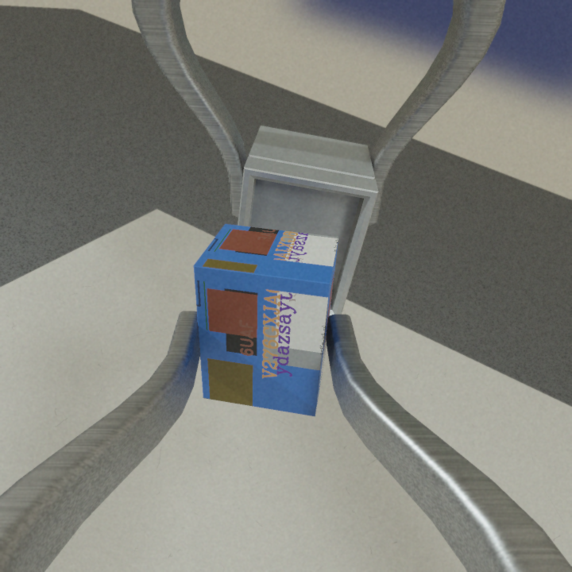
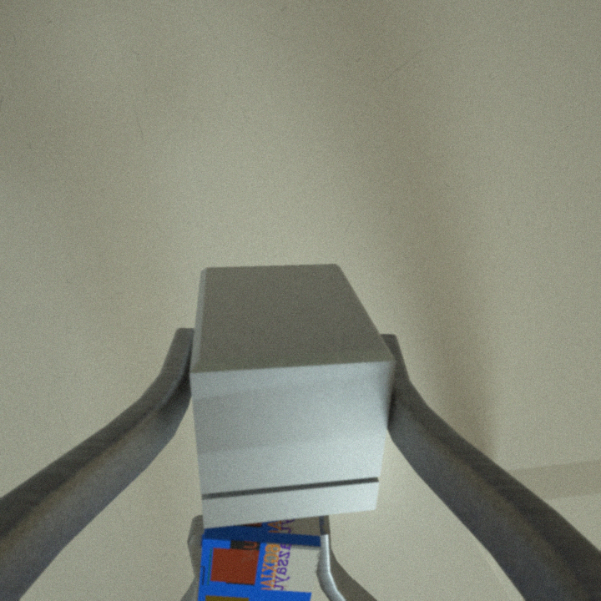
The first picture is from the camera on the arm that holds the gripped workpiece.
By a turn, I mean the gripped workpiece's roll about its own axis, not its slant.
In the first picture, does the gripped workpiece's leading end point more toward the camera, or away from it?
Away

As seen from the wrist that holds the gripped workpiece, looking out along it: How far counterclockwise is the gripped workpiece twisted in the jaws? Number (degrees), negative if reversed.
0
